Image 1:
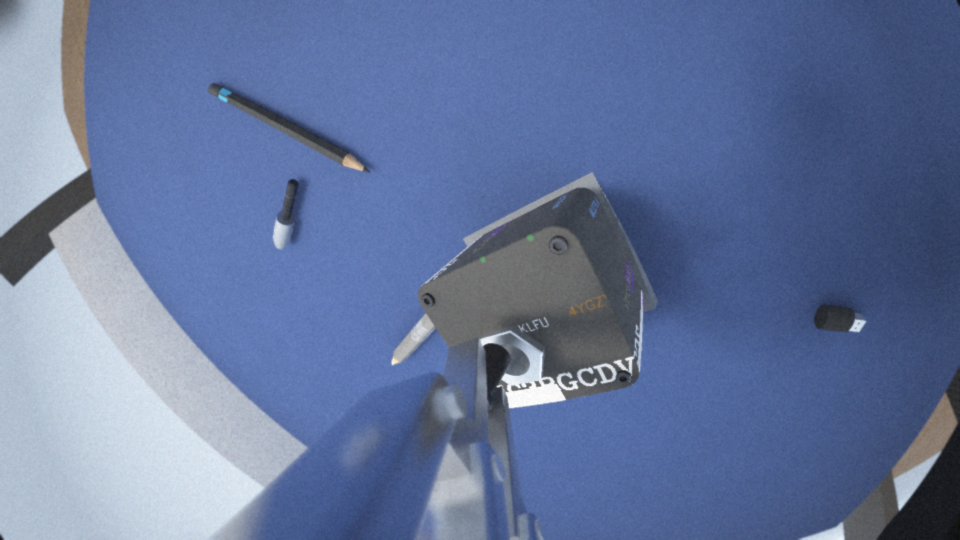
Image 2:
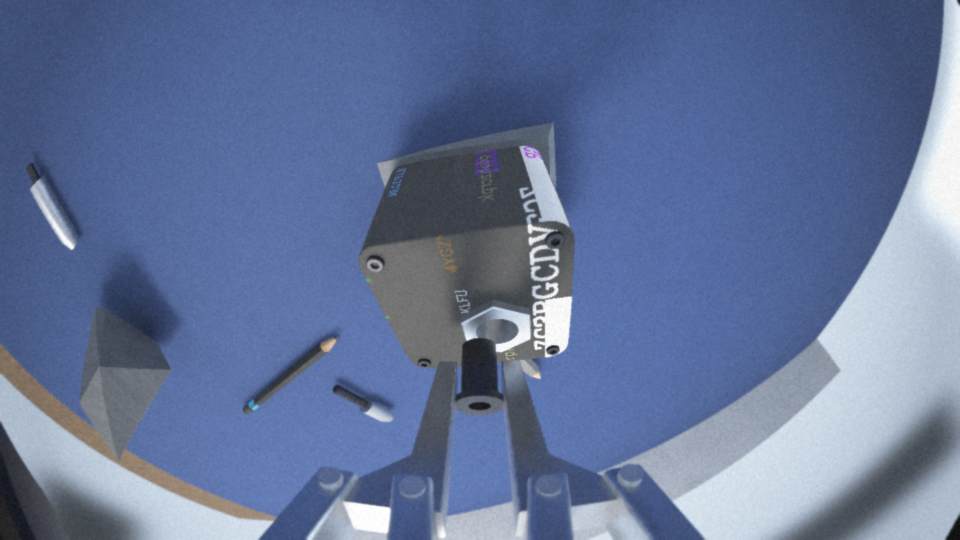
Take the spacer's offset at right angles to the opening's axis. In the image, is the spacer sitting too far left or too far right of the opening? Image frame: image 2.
Left
